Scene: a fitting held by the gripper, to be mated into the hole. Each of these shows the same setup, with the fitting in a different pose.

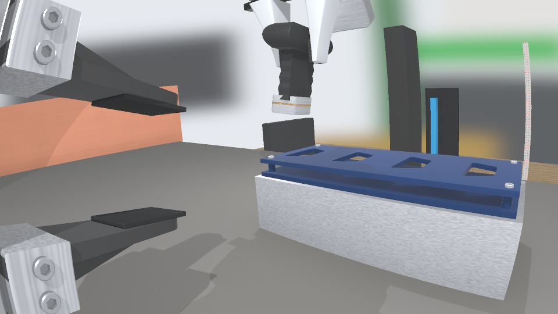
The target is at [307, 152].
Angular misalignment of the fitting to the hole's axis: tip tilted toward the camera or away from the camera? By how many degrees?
away, 1°
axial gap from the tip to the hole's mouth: 29.6 mm

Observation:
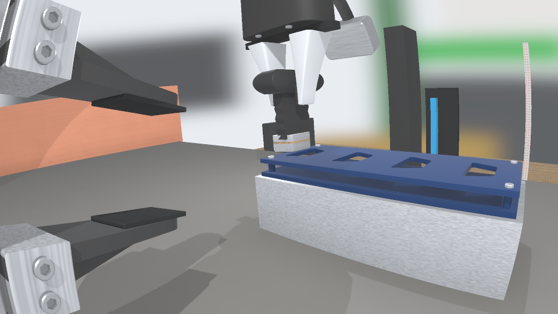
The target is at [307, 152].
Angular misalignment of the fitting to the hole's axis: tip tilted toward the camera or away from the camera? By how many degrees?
toward, 1°
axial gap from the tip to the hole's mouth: 0.4 mm

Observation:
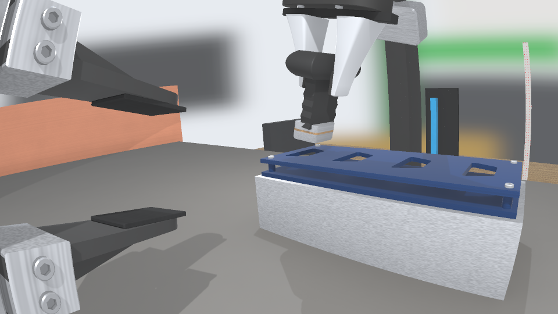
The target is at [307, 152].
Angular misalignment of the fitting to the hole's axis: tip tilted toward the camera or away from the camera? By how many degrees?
away, 10°
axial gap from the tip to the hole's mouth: 10.6 mm

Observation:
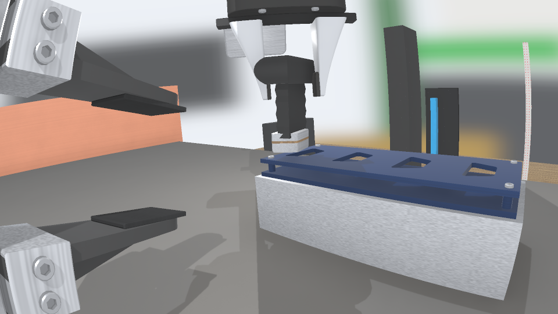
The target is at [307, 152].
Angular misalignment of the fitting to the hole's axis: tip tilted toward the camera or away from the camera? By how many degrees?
away, 2°
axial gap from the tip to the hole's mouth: 5.9 mm

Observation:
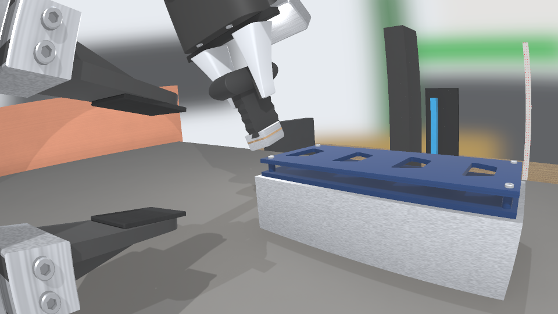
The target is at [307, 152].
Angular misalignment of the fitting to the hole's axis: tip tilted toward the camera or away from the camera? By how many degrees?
away, 5°
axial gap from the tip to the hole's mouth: 7.3 mm

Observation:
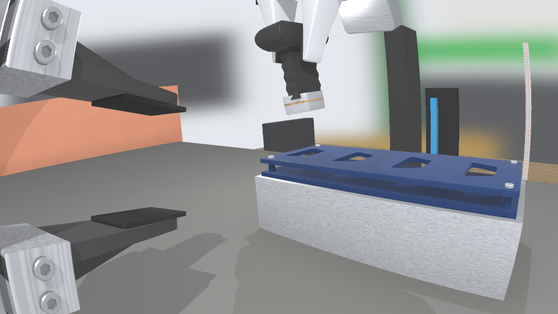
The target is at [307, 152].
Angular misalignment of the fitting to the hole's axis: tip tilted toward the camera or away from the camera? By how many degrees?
toward, 1°
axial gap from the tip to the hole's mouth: 31.0 mm
